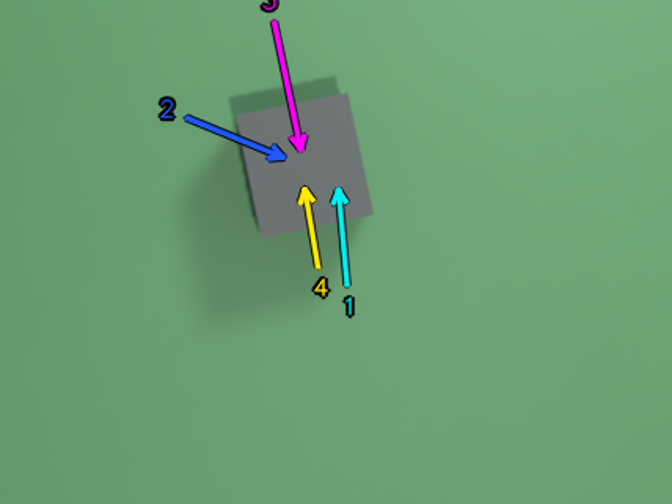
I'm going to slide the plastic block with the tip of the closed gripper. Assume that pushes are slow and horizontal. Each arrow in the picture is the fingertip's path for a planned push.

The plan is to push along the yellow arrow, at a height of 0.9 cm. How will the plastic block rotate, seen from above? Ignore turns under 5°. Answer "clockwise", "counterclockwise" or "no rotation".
no rotation
